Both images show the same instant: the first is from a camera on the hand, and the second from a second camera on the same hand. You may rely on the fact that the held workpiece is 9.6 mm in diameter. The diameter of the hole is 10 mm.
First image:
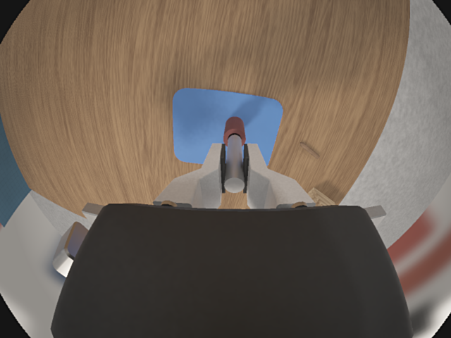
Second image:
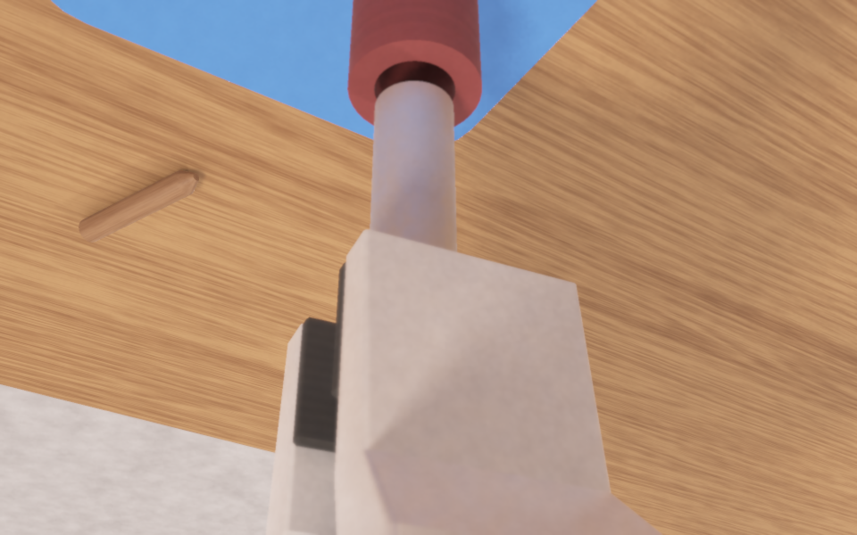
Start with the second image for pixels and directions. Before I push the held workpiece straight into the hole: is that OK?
Yes. It's lined up and straight, so guide it straight in.

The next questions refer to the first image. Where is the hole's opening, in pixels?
(234, 139)

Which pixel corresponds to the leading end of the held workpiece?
(234, 141)

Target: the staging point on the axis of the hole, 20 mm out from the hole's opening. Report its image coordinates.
(234, 152)

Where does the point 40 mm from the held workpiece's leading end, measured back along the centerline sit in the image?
(234, 175)

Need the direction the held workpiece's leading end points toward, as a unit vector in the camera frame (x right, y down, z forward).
[0.02, -0.58, 0.81]

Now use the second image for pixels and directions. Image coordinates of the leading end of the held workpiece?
(414, 109)

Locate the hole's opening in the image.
(414, 90)

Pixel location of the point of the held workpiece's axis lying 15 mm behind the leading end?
(413, 207)

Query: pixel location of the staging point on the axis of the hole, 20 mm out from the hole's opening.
(413, 220)

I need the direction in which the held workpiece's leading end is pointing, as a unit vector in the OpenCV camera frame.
[0.00, -0.82, 0.57]

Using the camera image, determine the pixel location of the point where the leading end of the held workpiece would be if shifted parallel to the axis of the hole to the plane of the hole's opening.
(414, 91)

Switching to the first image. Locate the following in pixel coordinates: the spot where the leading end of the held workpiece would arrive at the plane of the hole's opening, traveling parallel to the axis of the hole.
(234, 139)

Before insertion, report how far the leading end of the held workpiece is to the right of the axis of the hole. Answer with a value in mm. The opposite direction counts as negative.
0.1
